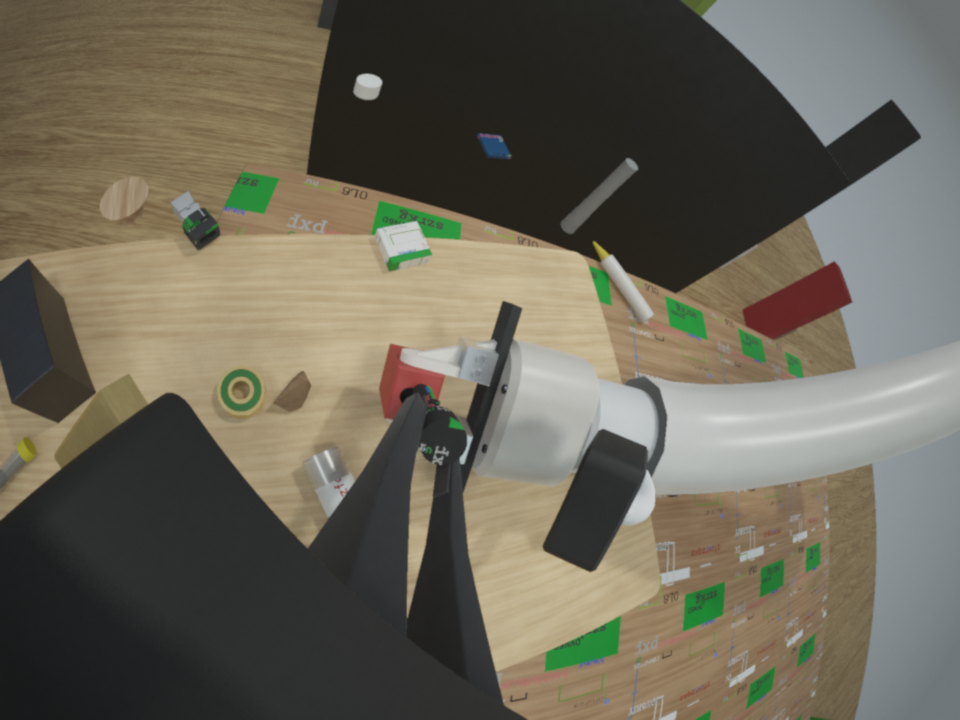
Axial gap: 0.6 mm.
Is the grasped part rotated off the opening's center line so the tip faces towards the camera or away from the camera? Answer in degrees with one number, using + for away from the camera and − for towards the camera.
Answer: 6.0

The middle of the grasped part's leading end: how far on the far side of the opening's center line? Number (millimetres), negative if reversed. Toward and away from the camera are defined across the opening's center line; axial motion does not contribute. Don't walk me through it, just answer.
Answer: -0.5

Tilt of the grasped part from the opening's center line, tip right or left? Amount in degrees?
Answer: Right, 0.5°

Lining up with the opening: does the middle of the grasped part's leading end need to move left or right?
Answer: Left
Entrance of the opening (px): (409, 396)
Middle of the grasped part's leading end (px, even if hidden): (420, 391)
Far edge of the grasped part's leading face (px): (423, 398)
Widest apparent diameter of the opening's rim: 19 px
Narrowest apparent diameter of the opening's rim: 18 px
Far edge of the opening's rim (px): (413, 405)
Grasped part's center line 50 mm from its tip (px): (435, 425)
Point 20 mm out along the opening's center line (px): (415, 412)
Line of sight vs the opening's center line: 22.4°
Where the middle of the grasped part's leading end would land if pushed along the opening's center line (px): (420, 391)
